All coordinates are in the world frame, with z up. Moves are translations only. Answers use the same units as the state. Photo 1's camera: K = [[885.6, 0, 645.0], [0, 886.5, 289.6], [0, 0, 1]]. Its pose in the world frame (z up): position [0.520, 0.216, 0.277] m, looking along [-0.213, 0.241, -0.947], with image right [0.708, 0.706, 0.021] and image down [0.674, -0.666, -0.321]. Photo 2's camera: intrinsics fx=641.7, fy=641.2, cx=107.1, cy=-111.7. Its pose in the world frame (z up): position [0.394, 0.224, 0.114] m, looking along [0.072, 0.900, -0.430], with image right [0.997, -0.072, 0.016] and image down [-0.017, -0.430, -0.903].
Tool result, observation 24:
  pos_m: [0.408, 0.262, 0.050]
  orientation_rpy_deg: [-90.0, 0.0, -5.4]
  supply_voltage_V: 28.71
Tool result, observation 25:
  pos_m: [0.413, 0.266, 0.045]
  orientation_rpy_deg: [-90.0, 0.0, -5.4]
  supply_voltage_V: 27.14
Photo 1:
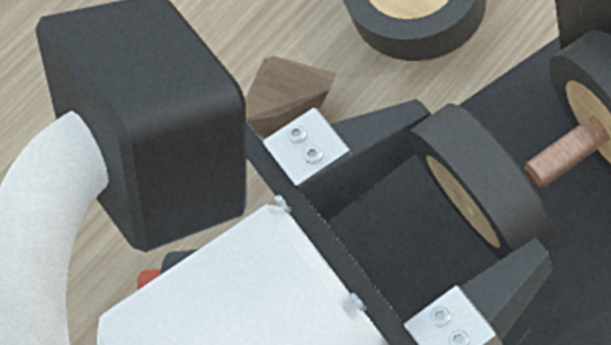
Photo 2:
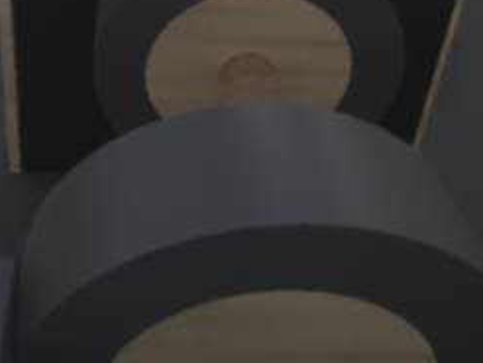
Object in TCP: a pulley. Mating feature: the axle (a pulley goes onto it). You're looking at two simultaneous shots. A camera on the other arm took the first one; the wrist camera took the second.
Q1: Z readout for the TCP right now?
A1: 0.045 m
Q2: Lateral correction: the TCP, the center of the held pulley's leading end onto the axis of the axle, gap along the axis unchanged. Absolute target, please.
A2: [0.420, 0.265, 0.045]
